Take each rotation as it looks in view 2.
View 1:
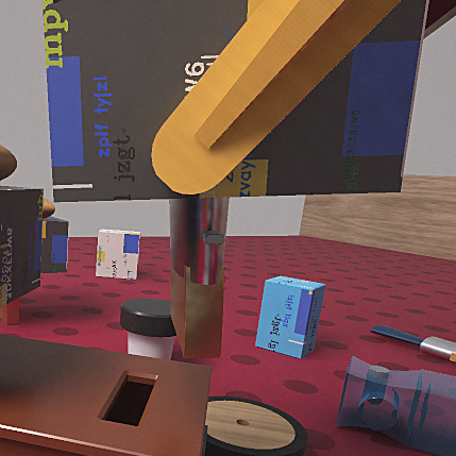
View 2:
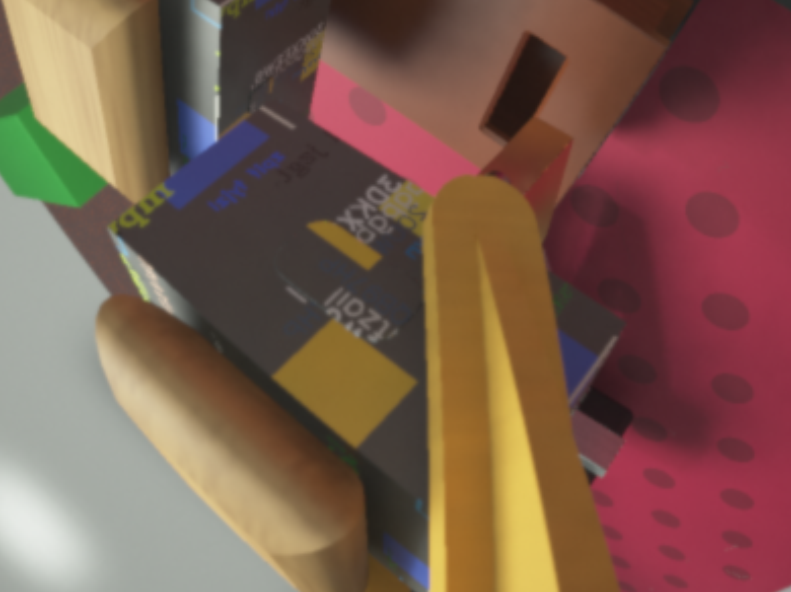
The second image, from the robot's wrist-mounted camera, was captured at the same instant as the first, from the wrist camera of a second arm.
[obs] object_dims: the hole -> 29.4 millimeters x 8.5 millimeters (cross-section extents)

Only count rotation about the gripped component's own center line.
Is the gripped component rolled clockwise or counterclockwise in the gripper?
counterclockwise
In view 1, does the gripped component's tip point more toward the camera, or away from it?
away
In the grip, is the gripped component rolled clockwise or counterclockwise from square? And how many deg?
13 degrees counterclockwise
